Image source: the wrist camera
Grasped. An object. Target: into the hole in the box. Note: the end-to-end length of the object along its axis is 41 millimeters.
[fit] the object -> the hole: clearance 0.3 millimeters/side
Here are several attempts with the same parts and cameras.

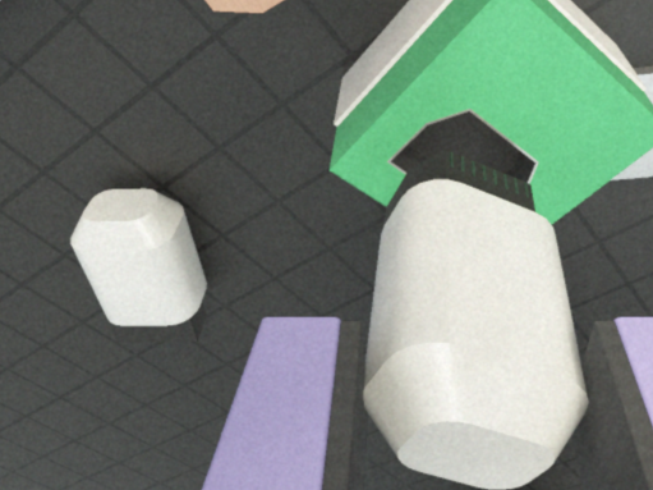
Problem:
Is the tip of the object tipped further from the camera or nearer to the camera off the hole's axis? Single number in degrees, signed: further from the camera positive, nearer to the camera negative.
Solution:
-2
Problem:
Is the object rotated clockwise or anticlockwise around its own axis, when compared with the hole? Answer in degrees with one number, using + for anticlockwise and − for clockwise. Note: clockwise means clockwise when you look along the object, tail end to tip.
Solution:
16
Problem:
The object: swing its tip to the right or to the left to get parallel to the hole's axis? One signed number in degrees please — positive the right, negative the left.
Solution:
-3
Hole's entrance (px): [470, 167]
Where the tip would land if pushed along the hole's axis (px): [462, 175]

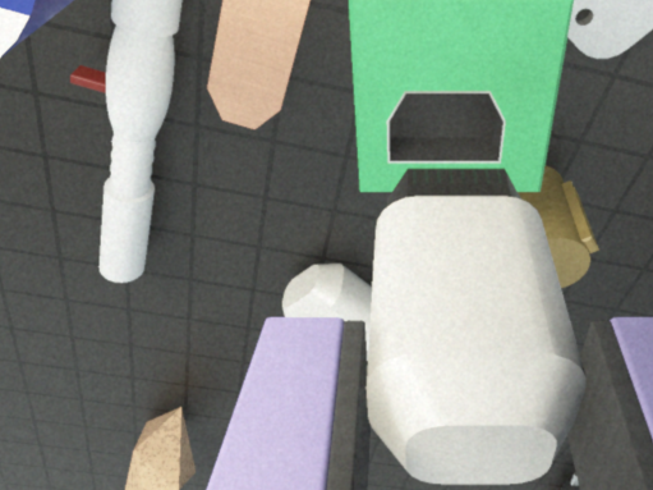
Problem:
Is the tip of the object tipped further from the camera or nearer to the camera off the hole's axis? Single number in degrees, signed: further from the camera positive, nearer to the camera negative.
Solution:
0
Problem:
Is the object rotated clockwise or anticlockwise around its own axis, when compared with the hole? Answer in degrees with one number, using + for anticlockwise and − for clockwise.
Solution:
0
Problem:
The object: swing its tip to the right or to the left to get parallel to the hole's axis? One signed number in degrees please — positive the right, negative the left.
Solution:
0
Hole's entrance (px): [445, 128]
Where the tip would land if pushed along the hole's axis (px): [445, 128]

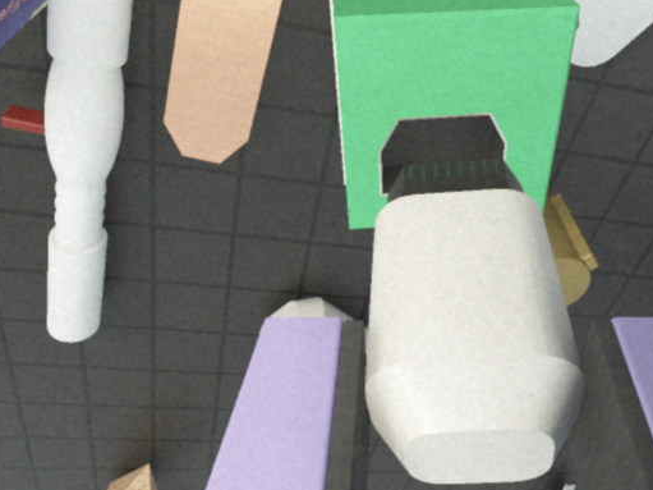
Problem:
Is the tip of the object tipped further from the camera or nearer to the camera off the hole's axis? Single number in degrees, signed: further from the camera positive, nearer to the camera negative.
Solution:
-1
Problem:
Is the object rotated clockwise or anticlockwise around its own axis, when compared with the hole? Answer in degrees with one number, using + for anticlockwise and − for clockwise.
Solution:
5
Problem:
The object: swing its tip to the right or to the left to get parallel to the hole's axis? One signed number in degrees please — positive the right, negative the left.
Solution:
-7
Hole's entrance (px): [443, 155]
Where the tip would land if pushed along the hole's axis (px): [442, 155]

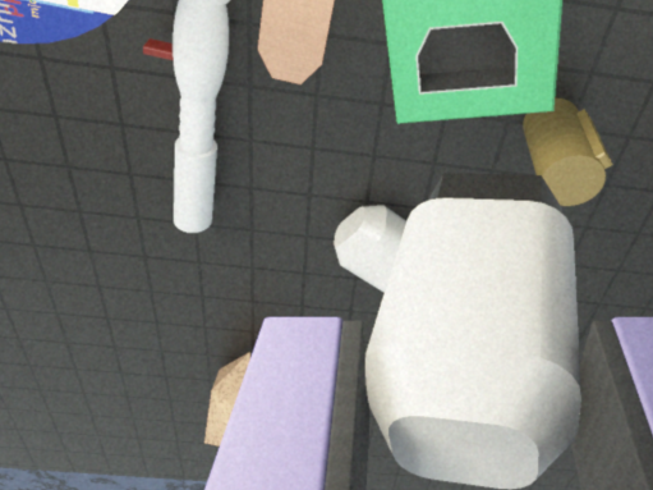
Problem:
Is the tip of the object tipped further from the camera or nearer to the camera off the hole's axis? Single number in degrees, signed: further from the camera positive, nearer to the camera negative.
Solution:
5
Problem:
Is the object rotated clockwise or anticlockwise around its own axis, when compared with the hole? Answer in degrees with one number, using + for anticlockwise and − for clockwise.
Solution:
1
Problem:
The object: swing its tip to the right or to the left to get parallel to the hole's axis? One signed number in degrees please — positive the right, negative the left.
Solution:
-11
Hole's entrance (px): [466, 58]
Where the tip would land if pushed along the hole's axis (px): [467, 67]

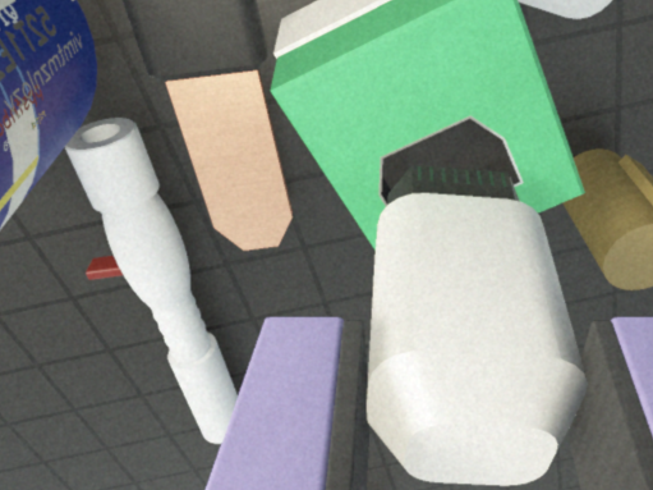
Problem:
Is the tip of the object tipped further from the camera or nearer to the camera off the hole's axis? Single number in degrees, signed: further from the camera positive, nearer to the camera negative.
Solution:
-2
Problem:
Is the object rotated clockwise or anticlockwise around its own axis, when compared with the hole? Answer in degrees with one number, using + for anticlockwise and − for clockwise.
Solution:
-30
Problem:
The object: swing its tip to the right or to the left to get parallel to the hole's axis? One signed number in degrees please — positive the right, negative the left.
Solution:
-7
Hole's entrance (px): [444, 174]
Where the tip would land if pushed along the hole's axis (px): [448, 187]

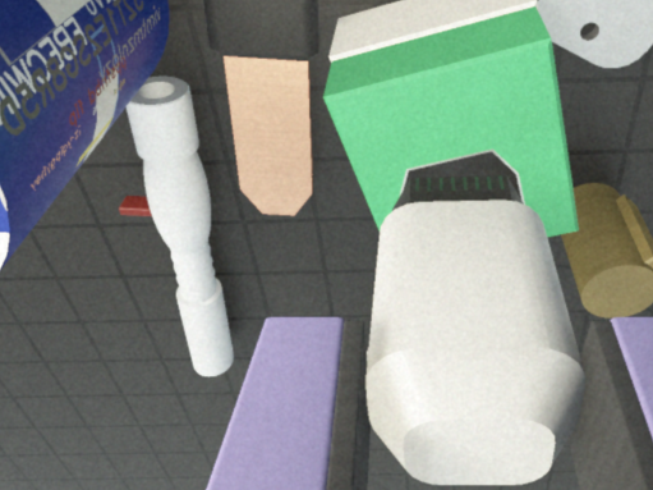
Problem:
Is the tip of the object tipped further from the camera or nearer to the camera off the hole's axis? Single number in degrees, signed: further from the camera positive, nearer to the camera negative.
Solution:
3
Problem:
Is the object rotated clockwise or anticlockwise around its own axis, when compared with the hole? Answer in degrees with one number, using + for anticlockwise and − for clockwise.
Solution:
-13
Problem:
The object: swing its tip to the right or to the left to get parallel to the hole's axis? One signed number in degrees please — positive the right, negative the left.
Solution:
-1
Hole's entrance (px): [459, 193]
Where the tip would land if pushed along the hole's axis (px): [453, 168]

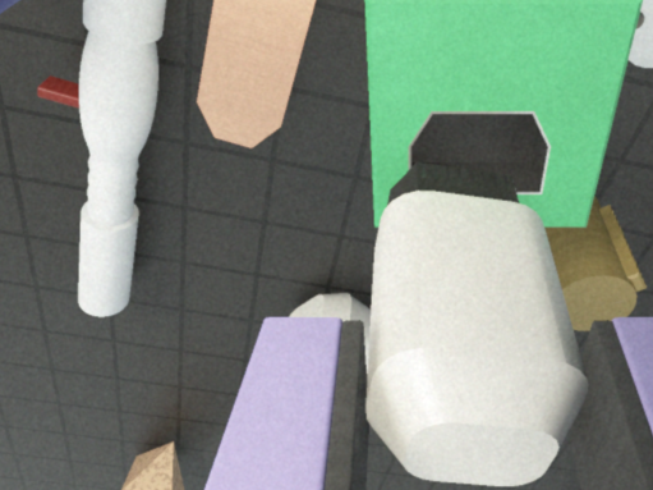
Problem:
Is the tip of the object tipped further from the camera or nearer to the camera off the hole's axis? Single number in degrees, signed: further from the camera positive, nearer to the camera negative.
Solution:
0
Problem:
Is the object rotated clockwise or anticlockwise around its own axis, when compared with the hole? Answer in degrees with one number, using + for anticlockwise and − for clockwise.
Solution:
-10
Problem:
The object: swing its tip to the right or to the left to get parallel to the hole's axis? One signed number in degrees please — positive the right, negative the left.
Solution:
0
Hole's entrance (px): [478, 154]
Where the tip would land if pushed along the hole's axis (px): [452, 185]

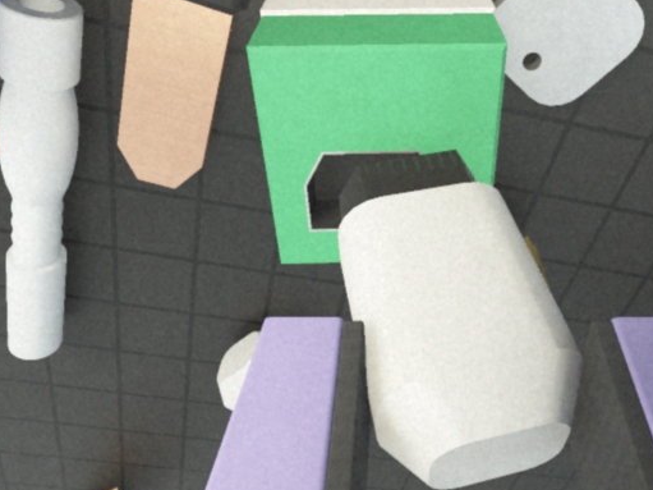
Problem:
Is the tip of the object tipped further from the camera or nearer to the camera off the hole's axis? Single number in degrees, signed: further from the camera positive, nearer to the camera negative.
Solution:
-10
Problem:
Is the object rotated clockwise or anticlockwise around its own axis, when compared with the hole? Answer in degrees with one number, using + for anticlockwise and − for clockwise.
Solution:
1
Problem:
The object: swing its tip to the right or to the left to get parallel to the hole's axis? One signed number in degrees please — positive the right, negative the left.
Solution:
12
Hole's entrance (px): [372, 192]
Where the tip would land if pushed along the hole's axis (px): [405, 170]
